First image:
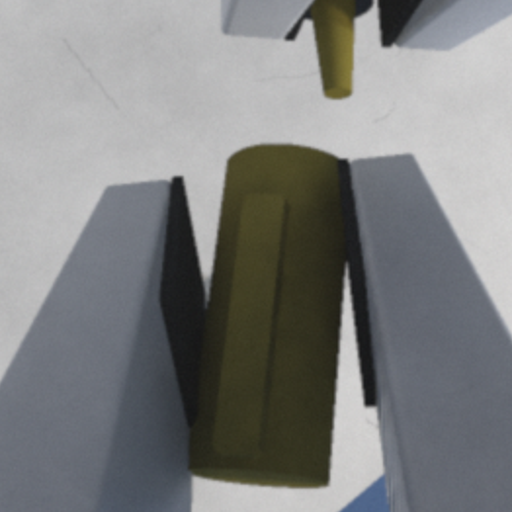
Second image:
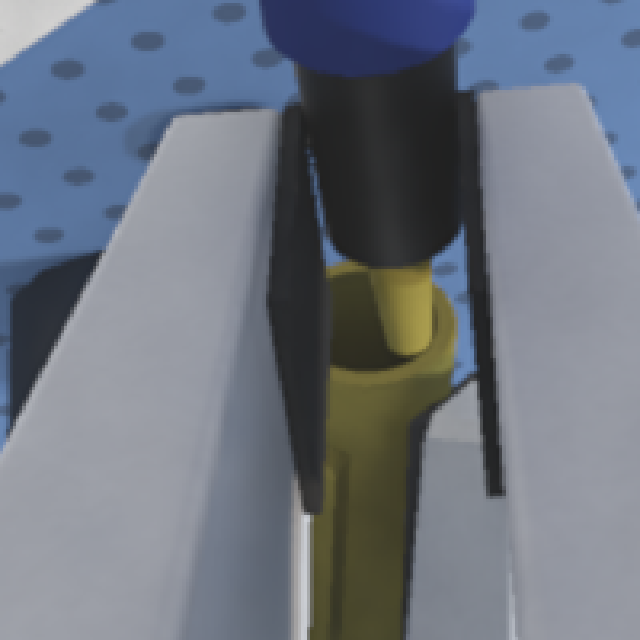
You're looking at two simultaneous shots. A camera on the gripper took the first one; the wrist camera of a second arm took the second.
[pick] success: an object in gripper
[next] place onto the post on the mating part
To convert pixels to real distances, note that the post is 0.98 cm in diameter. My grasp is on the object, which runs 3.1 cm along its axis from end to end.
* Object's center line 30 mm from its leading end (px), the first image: [257, 472]
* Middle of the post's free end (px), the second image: [409, 338]
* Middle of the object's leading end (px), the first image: [290, 167]
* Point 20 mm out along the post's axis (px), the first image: [349, 290]
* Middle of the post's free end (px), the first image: [337, 93]
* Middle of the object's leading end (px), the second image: [366, 319]
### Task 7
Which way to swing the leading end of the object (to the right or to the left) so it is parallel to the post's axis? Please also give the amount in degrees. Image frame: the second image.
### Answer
Left, 8 degrees
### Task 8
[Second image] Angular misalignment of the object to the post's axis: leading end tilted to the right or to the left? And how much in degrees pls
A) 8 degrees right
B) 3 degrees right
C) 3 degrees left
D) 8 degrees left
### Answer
A
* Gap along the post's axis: 5 mm
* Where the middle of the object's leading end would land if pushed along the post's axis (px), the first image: [288, 120]
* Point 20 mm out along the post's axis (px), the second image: [432, 533]
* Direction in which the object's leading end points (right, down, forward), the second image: [0.09, -0.85, -0.53]
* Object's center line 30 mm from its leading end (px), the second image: [352, 590]
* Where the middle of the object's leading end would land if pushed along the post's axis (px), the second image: [358, 264]
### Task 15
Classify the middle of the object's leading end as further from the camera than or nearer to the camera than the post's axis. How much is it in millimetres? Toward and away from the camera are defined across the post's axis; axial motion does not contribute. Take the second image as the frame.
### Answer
Further, 8 mm
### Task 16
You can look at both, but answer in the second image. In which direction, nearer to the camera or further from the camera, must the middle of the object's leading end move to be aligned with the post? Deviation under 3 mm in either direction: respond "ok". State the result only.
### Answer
Nearer
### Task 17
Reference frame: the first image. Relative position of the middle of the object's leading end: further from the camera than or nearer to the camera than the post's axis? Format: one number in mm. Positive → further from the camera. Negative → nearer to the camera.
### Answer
6
